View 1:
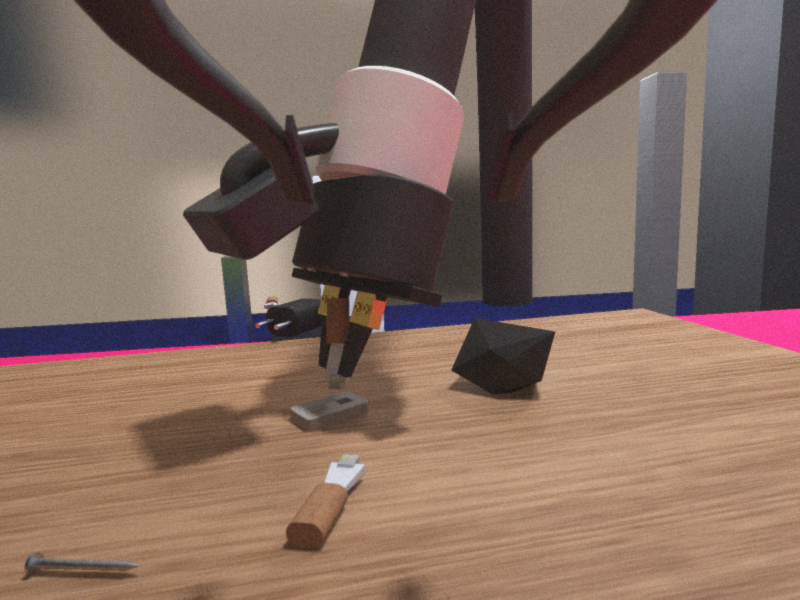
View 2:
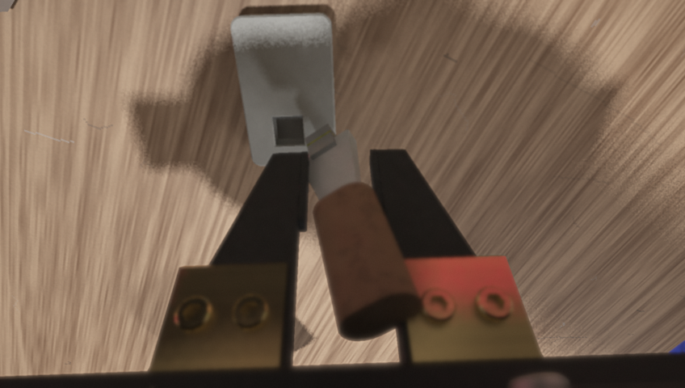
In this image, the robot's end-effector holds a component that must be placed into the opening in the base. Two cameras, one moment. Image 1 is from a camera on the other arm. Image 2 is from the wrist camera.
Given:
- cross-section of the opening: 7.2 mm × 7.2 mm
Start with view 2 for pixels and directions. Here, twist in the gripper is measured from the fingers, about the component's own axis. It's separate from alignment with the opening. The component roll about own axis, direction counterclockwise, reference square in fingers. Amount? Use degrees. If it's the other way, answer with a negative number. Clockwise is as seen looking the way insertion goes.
29
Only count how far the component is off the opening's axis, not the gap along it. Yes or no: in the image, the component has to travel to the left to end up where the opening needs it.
Yes
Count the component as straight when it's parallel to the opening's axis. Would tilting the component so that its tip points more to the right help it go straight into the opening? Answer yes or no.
yes
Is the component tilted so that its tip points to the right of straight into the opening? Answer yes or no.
no
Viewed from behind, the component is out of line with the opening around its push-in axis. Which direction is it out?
Counterclockwise
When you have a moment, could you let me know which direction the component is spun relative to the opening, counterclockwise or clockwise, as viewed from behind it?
Counterclockwise
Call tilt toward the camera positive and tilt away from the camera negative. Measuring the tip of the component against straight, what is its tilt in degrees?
+8°
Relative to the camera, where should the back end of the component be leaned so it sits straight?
Toward the camera
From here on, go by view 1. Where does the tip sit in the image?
(337, 389)
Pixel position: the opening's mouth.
(343, 400)
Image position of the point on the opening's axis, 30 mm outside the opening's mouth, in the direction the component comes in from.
(339, 343)
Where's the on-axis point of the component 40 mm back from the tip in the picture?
(338, 312)
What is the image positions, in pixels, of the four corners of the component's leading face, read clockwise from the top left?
(328, 389), (334, 388), (345, 388), (339, 389)
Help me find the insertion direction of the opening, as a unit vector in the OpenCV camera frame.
[0.04, 0.98, 0.18]
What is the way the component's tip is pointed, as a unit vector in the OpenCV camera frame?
[0.00, 1.00, -0.08]
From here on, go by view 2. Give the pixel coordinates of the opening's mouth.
(288, 131)
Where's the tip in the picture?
(323, 139)
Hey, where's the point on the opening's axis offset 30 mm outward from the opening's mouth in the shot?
(269, 190)
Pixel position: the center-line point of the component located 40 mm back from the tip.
(367, 276)
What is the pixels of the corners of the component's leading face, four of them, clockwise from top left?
(304, 137), (327, 122), (341, 141), (319, 155)
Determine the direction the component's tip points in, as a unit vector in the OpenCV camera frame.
[-0.21, -0.63, 0.75]
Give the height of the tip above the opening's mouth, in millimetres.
3.6 mm
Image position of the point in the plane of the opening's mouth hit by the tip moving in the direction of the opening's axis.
(323, 134)
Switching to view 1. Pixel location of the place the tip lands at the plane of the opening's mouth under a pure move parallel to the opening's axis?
(337, 395)
